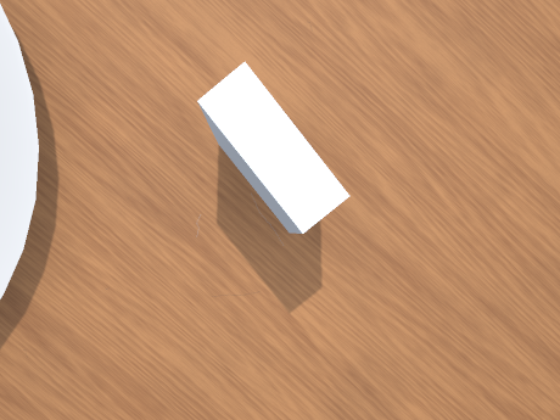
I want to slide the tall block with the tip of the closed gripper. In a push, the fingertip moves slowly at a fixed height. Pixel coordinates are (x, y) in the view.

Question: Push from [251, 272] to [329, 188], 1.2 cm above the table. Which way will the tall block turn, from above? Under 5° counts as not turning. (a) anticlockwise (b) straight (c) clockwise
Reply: a
